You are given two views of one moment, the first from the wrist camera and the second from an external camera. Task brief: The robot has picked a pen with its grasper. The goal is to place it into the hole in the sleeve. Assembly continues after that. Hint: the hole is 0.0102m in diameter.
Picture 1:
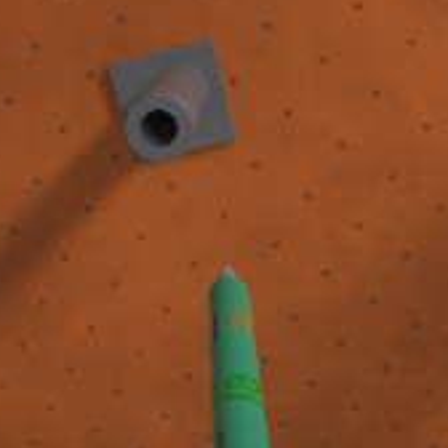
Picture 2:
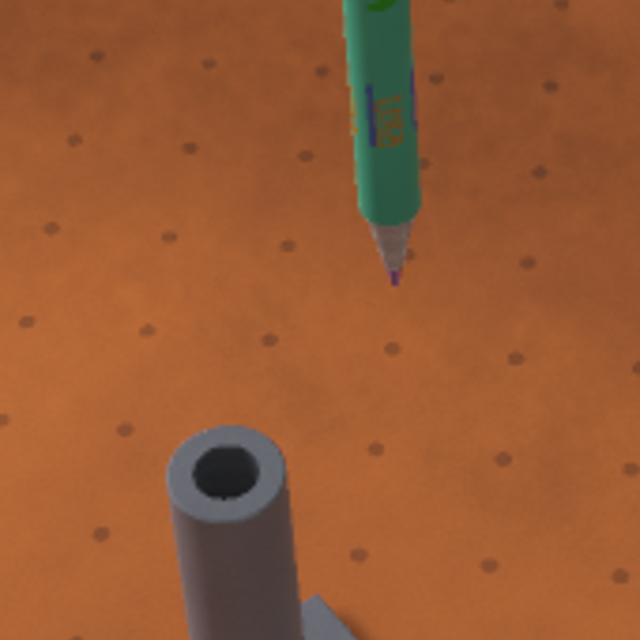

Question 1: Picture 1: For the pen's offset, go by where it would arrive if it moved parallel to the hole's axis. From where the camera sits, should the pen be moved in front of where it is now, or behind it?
in front
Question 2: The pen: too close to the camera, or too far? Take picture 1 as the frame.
Too far
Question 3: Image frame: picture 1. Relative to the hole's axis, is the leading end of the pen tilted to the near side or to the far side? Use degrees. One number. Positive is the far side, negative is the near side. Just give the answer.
0
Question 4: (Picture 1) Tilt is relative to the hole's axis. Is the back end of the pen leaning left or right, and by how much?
Right, 3°
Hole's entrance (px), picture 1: (158, 128)
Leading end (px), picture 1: (225, 264)
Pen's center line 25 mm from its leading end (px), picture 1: (229, 306)
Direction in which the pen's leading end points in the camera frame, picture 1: [-0.09, -0.50, 0.86]
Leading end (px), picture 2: (395, 284)
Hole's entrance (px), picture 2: (226, 472)
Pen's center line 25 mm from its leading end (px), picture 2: (387, 173)
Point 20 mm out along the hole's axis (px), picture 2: (216, 391)
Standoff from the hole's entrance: 7.0 mm
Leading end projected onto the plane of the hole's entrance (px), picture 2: (396, 312)
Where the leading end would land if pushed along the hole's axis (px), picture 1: (226, 255)
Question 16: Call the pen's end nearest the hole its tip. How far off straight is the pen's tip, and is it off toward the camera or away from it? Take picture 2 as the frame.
3°, toward the camera
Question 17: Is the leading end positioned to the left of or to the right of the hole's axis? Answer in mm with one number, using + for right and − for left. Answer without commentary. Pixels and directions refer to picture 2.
28.7
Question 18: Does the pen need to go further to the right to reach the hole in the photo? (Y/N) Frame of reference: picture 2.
N
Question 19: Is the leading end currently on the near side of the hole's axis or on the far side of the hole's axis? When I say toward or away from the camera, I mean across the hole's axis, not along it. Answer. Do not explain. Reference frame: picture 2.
Far side
